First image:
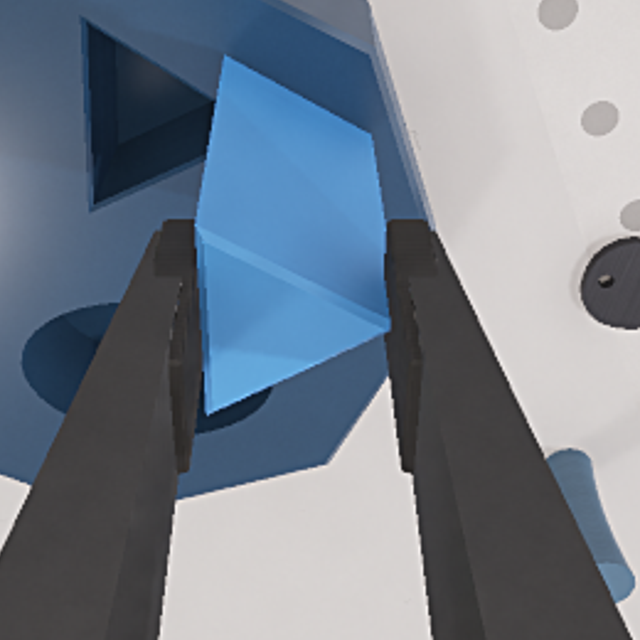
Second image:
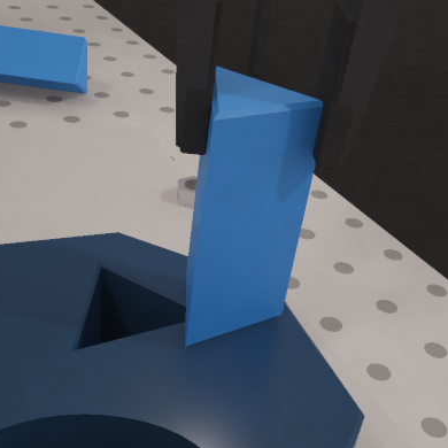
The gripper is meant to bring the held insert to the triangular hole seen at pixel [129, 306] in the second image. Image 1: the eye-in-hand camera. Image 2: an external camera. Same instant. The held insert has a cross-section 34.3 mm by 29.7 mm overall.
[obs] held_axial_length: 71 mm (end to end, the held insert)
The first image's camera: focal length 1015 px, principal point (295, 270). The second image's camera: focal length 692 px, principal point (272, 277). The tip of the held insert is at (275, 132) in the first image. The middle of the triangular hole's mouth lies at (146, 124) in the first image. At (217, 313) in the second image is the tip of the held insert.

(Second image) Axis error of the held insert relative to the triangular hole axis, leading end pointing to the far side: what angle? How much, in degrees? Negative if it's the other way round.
+1
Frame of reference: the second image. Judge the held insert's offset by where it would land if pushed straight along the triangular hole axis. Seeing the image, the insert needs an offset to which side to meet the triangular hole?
The left
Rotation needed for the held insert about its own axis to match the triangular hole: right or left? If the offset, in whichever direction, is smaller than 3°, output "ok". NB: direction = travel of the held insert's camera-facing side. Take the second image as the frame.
left
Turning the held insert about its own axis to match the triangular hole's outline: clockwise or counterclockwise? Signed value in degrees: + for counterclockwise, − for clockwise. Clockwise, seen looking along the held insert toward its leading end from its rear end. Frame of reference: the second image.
-4
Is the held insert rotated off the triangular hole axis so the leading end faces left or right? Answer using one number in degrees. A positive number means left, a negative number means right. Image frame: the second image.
+1
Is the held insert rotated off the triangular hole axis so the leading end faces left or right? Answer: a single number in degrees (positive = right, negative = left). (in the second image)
-1
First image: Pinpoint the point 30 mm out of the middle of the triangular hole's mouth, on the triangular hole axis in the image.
(122, 188)
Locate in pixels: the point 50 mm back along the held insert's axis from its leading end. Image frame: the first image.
(270, 256)
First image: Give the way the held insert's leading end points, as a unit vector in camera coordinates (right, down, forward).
[0.00, -0.53, 0.85]
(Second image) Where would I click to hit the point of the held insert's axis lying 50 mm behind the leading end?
(240, 168)
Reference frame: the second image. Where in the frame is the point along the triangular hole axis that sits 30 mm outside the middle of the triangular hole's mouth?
(132, 221)
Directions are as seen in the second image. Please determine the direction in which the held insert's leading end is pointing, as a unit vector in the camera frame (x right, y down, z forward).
[-0.16, 0.80, 0.58]
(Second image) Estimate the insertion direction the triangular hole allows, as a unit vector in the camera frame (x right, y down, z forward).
[-0.15, 0.81, 0.57]
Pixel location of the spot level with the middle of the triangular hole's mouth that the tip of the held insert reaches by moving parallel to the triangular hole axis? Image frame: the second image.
(217, 314)
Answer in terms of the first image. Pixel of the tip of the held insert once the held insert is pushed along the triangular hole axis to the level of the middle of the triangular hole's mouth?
(275, 131)
